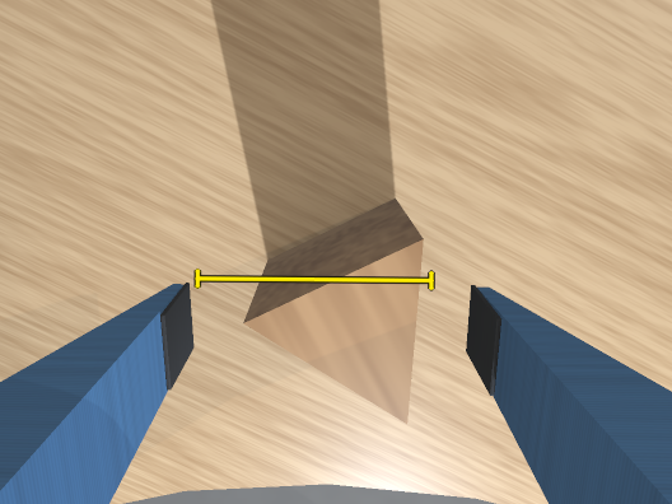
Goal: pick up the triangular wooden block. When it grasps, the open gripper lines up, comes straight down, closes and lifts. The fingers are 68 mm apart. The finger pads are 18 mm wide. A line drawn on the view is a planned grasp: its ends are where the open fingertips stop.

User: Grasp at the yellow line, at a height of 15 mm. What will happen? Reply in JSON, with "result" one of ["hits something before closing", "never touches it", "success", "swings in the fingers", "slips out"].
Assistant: {"result": "success"}
